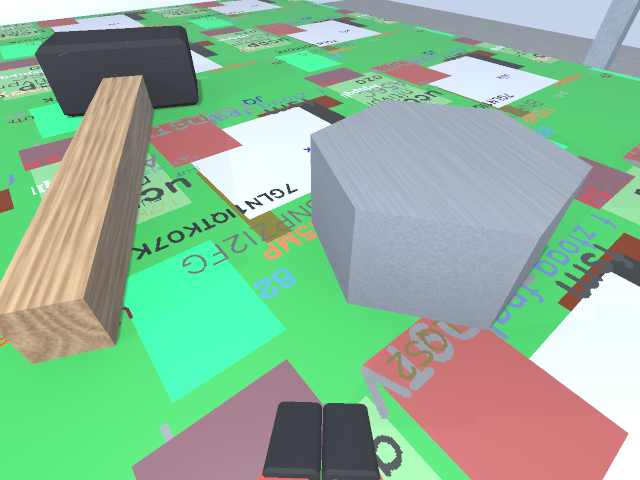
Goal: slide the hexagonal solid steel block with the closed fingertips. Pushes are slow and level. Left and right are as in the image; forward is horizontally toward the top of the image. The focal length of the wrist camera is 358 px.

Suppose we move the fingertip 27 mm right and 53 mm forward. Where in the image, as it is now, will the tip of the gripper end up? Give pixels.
[406, 256]

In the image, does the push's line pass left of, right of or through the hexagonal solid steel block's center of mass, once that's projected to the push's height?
Through it

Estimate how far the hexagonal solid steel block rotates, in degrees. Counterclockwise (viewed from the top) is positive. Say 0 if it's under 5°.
0

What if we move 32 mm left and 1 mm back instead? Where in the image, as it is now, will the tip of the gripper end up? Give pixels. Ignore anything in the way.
[168, 442]

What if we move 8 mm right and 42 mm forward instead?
[349, 283]

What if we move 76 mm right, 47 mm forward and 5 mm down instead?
[559, 281]
